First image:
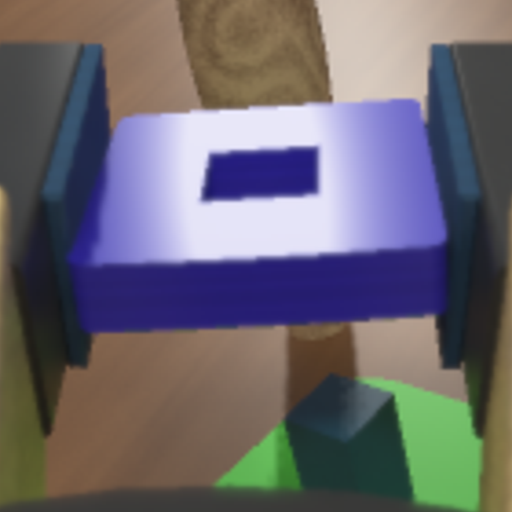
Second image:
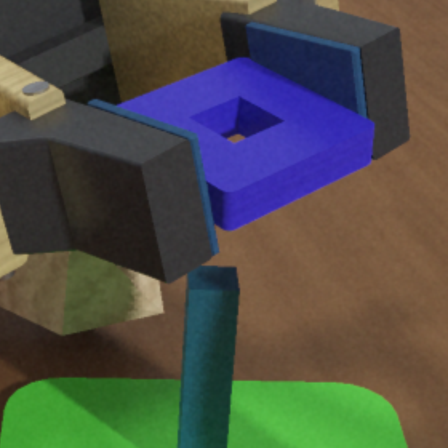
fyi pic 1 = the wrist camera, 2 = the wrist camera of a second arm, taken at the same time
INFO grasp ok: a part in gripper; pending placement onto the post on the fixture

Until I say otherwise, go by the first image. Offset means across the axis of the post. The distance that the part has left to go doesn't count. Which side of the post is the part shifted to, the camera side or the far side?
The far side, 0.7 mm.
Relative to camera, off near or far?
Far
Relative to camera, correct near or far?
Near
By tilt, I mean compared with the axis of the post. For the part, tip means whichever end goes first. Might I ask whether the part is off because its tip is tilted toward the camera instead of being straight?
Yes
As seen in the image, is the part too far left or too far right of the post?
Too far left
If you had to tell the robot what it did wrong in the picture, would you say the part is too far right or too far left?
I'd say it's too far left.
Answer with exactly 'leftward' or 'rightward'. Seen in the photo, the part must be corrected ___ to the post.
rightward
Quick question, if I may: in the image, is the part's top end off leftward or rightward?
It is off 7.1° rightward.
